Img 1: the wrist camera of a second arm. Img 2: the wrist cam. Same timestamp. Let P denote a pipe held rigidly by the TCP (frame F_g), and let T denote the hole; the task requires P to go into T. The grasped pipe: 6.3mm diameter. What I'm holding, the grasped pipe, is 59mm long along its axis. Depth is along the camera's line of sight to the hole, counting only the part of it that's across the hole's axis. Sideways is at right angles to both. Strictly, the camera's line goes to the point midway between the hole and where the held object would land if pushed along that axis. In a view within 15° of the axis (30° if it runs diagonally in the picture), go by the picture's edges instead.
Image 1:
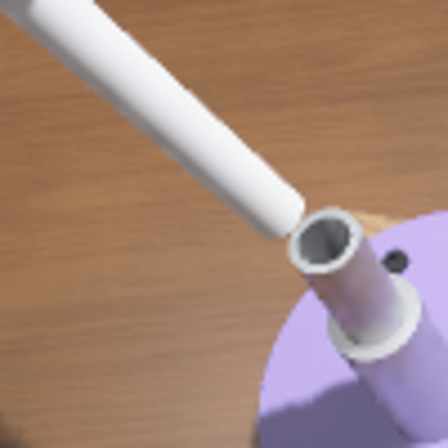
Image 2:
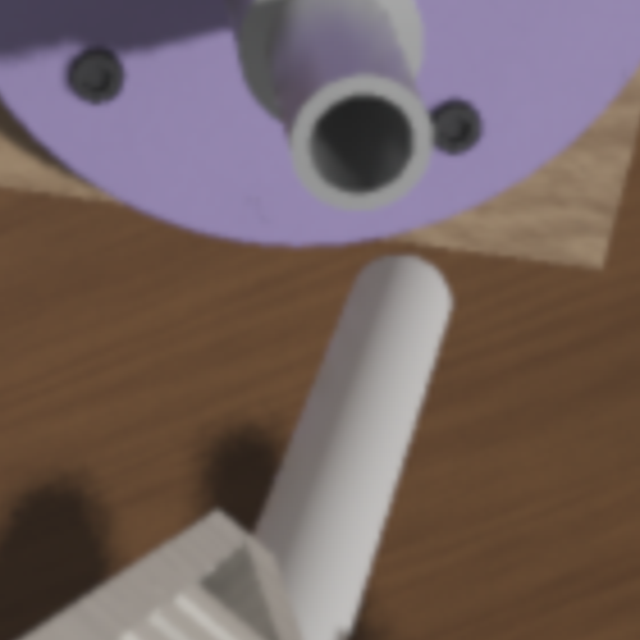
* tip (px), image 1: (281, 216)
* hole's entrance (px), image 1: (324, 240)
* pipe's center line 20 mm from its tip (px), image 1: (168, 114)
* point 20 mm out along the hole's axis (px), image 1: (263, 149)
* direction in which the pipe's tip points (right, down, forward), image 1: [0.50, 0.56, 0.66]
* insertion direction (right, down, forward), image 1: [0.27, 0.58, 0.77]
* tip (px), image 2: (400, 301)
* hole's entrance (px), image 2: (361, 144)
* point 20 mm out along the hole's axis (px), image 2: (398, 261)
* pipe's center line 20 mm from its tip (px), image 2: (353, 433)
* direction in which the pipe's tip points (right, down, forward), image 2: [0.21, -0.45, 0.87]
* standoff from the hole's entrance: 14.0 mm
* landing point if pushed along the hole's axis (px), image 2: (374, 217)
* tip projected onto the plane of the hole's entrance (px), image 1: (323, 277)

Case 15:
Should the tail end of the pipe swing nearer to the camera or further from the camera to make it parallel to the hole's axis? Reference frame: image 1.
nearer

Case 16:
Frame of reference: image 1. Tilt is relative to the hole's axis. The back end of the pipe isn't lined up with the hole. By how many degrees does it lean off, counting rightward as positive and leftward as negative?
-10°

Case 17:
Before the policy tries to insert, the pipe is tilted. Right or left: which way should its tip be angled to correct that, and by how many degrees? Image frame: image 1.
Left, 10 degrees

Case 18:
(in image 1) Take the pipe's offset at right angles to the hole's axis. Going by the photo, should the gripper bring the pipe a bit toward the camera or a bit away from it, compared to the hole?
A bit away from the camera, 4.7 mm.

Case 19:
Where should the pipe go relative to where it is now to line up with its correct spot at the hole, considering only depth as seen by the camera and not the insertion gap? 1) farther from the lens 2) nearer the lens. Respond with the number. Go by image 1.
1

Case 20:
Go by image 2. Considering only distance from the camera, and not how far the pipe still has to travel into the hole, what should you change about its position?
Move it closer to the camera

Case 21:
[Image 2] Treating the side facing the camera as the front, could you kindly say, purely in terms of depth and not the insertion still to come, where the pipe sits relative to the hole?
Behind it
